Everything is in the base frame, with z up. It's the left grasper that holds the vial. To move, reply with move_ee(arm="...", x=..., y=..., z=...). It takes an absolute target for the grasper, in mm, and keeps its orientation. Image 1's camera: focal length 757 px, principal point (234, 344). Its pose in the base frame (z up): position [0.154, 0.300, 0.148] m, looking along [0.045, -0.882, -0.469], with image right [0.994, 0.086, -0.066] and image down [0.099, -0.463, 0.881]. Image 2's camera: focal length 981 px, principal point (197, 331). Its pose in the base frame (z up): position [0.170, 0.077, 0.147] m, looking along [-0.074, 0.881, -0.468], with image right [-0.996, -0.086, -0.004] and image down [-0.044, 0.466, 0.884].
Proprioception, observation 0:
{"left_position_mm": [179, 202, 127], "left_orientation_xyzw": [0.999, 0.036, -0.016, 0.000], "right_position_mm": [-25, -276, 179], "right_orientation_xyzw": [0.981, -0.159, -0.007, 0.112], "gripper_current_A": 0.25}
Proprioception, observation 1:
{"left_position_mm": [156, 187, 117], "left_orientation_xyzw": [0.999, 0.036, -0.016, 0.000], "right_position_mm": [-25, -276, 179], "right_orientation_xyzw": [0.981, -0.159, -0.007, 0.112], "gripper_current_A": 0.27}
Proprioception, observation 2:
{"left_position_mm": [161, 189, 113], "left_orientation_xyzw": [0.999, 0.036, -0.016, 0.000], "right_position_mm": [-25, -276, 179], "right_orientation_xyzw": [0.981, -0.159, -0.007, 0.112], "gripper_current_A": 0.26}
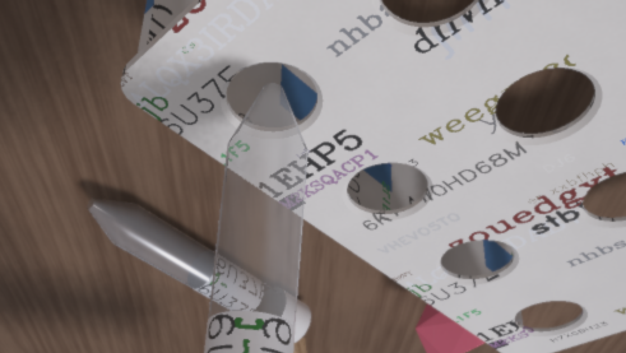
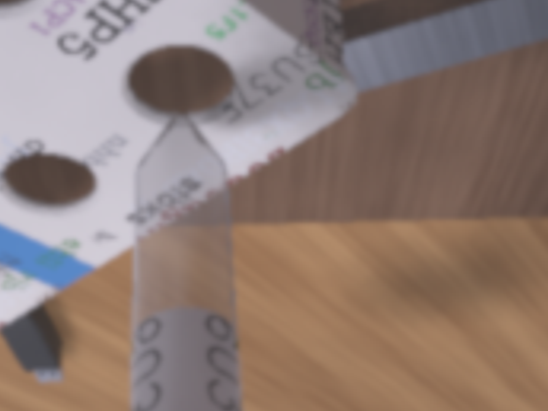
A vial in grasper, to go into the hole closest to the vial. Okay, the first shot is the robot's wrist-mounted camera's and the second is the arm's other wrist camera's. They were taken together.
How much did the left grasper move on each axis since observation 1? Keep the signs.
[5, 2, -4]
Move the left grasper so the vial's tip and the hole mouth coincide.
move_ee(arm="left", x=161, y=183, z=111)
